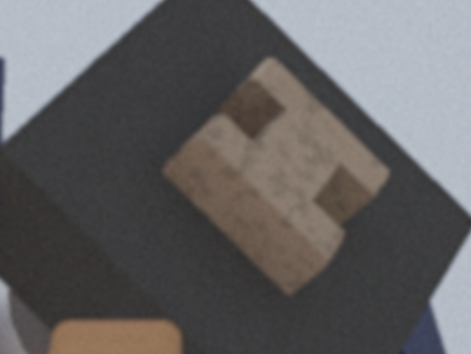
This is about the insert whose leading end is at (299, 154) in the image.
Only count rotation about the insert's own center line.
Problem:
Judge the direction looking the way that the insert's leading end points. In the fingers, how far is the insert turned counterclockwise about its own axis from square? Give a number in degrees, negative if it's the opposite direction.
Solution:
27
